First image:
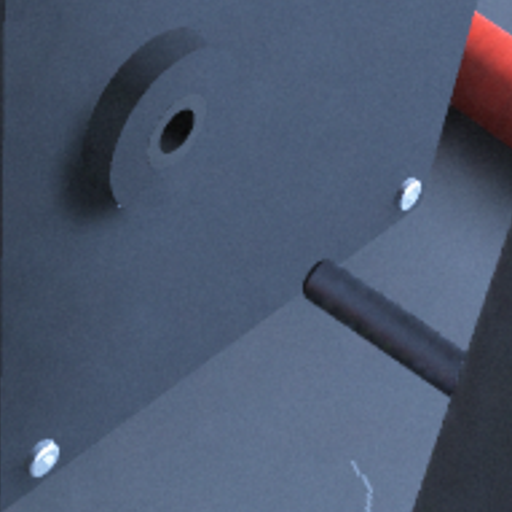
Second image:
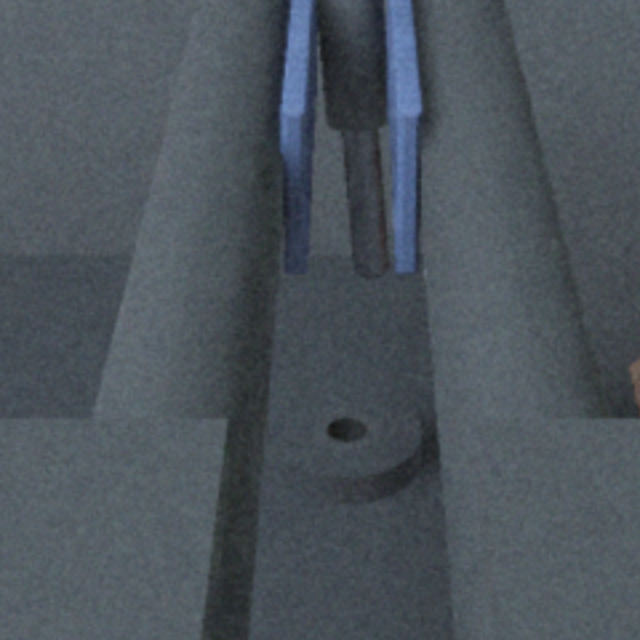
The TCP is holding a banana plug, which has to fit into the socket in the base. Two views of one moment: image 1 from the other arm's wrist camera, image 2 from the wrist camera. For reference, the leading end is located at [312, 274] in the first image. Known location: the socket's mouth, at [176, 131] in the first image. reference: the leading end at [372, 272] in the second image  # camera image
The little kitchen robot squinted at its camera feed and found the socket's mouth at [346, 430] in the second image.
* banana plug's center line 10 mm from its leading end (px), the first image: [406, 339]
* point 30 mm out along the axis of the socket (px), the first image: [435, 312]
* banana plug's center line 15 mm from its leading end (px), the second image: [361, 146]
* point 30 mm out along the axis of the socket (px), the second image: [346, 193]
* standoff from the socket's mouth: 19.2 mm
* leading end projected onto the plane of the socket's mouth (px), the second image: [371, 419]
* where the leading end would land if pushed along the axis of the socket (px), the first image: [153, 160]
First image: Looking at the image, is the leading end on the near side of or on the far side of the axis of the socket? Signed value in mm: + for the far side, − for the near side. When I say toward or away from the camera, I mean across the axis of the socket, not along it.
-0.4
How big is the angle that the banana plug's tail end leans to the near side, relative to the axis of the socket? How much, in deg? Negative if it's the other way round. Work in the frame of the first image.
-5
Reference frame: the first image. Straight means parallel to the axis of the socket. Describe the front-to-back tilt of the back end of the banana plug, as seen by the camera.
Leaning away from the camera
